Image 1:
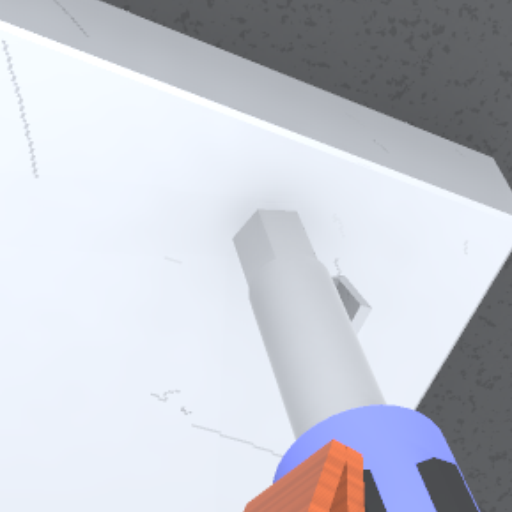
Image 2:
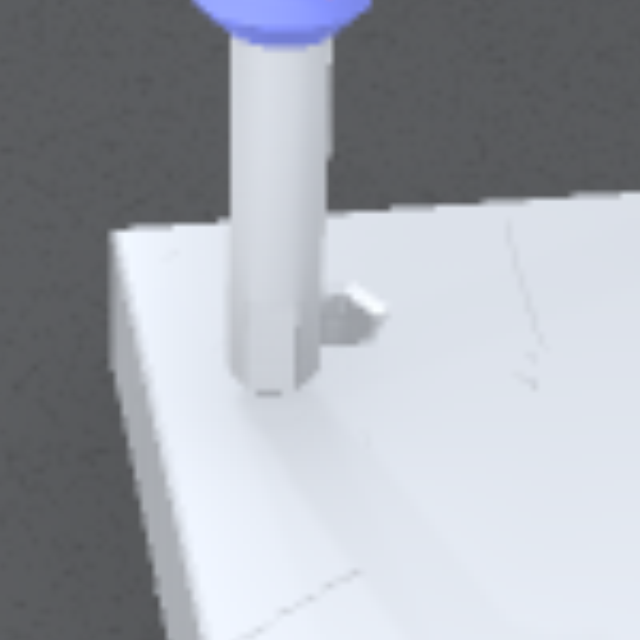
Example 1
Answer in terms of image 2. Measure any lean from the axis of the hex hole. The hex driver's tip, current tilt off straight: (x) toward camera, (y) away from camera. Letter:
x
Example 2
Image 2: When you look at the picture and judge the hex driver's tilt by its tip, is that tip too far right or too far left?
The tip is too far right.
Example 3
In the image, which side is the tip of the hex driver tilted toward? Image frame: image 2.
Right
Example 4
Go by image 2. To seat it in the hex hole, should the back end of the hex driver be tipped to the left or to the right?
right
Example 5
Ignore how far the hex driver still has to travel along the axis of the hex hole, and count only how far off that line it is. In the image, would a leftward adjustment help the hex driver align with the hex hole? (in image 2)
No
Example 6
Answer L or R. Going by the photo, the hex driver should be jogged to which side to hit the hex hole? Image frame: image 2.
R
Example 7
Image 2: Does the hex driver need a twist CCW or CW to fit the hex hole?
It needs a 15° twist CCW.
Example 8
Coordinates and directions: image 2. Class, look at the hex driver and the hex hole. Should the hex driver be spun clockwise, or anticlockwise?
anticlockwise
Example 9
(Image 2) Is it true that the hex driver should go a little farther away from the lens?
Yes
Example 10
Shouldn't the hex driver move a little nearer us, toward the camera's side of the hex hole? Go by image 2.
No
